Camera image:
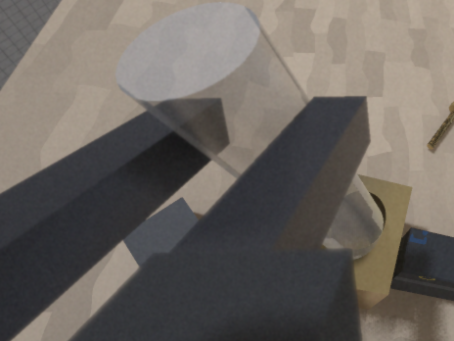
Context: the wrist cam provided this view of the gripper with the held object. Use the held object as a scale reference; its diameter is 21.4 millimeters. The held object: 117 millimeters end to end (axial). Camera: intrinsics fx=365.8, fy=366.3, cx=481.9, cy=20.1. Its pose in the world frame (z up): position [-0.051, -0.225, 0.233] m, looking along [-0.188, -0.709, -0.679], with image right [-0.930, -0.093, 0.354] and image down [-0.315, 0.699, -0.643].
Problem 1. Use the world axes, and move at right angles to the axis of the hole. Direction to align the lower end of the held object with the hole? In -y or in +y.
-y
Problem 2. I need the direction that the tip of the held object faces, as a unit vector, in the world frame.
[-0.34, -0.04, -0.94]
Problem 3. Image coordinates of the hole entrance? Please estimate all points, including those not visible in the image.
(359, 218)
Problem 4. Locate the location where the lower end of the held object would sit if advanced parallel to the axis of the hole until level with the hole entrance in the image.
(355, 233)
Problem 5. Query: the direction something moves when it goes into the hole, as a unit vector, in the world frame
[0.00, 0.00, -1.00]
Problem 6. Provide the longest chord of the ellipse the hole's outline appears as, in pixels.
61 px
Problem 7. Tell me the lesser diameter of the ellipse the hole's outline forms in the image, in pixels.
53 px
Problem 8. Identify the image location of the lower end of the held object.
(356, 229)
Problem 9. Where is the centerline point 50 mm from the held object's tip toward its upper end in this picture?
(317, 185)
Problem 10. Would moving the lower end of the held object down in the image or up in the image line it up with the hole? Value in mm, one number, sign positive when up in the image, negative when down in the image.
5.4
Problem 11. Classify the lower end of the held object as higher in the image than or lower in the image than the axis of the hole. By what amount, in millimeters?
Lower, 5.4 mm
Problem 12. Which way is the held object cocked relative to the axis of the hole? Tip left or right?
Right
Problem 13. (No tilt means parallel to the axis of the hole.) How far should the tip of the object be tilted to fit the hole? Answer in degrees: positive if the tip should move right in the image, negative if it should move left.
-20°
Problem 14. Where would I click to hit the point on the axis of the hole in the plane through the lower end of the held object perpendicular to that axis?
(361, 214)
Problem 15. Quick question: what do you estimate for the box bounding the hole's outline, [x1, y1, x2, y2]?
[330, 191, 385, 249]
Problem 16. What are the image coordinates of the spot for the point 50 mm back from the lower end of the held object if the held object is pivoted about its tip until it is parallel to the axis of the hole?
(376, 187)
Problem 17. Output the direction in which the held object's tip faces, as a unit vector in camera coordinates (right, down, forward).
[-0.01, 0.68, 0.73]
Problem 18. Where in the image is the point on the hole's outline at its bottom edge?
(352, 249)
